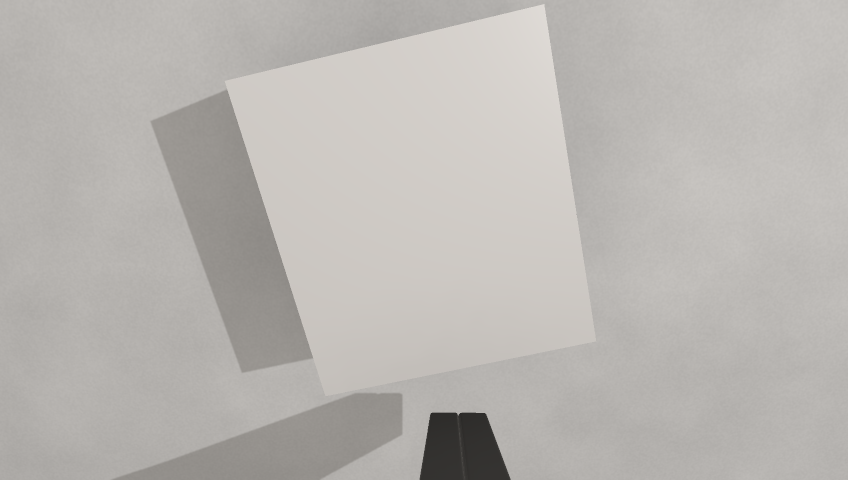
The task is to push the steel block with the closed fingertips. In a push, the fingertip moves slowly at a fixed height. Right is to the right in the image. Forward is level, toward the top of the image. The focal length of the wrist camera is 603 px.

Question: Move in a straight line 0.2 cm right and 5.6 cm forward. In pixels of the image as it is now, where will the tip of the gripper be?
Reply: (468, 217)

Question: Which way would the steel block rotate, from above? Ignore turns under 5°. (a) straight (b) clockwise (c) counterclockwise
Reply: c
